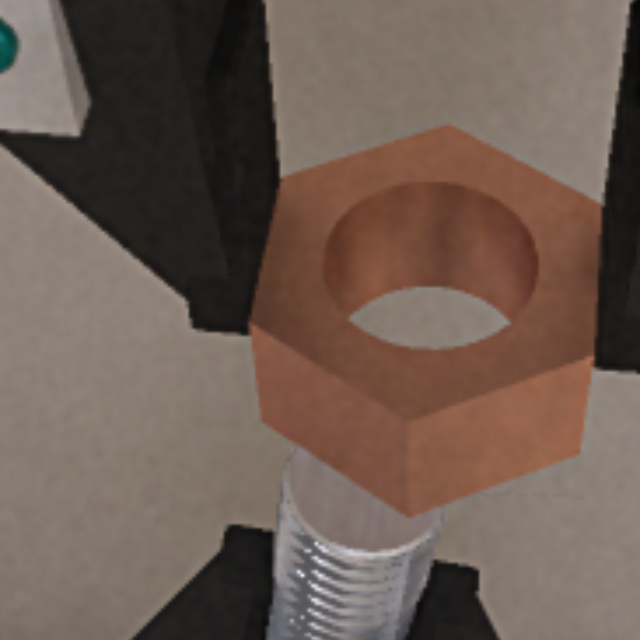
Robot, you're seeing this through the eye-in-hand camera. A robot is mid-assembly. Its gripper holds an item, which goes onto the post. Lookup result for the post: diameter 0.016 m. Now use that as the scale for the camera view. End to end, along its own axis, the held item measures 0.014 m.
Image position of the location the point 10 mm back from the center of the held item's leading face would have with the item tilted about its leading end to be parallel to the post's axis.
(446, 293)
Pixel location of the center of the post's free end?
(367, 481)
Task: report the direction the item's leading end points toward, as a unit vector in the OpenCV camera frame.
[0.04, 0.65, 0.76]
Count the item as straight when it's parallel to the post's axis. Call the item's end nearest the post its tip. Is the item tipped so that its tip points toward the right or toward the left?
Its tip points toward the right.
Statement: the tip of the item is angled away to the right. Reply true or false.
true
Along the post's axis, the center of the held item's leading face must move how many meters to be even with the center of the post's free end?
0.0199 m
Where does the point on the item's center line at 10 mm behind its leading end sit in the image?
(429, 290)
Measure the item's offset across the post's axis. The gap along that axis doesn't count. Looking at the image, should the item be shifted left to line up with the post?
Yes
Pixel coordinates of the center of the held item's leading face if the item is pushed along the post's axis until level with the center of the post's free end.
(398, 485)
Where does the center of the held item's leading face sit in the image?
(428, 364)
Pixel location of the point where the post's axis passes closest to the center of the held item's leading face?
(394, 360)
